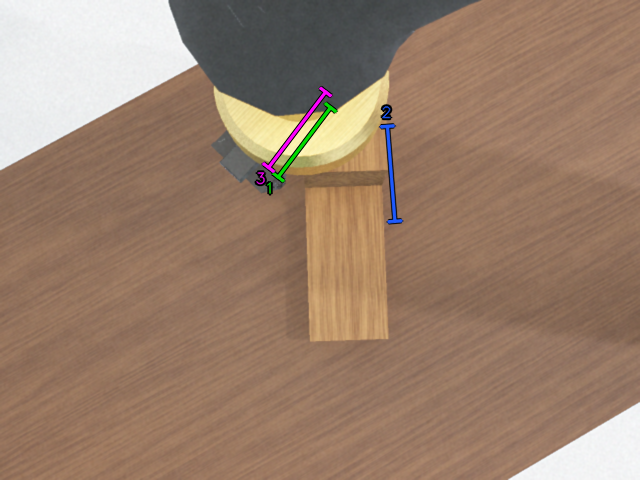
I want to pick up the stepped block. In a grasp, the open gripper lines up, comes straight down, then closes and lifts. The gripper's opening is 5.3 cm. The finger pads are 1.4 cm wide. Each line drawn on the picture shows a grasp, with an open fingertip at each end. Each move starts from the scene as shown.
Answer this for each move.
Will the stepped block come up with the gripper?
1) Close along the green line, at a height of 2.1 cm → No.
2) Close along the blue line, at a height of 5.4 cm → No.
